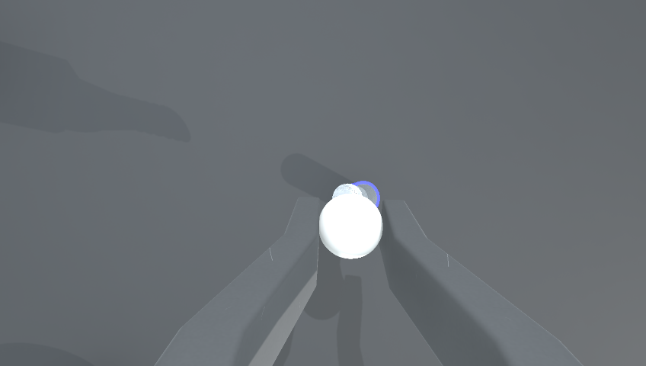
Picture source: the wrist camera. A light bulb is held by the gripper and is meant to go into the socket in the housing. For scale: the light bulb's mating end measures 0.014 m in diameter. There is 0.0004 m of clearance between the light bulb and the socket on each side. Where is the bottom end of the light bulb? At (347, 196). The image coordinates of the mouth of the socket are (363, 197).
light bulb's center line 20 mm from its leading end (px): (349, 215)
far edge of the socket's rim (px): (376, 196)
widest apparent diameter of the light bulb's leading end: 29 px
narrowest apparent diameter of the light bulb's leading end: 27 px
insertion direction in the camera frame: [-0.23, 0.10, 0.97]
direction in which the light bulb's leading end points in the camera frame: [0.02, -0.33, 0.94]
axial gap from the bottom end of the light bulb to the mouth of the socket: 24.3 mm
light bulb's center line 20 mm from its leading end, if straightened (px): (361, 194)
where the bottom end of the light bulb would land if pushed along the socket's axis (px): (333, 199)
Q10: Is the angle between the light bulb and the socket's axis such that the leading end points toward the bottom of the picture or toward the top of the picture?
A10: up
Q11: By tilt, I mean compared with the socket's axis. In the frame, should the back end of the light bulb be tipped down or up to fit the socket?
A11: up
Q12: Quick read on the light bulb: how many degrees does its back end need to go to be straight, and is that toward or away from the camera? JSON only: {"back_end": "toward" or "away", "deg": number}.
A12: {"back_end": "away", "deg": 18}
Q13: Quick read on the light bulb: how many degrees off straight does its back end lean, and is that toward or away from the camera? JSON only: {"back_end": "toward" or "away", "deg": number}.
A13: {"back_end": "toward", "deg": 18}
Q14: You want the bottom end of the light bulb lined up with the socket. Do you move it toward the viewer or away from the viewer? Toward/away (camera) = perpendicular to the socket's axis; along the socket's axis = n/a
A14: away
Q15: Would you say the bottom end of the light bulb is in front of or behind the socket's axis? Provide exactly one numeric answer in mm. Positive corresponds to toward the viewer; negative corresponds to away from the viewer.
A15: 16.6
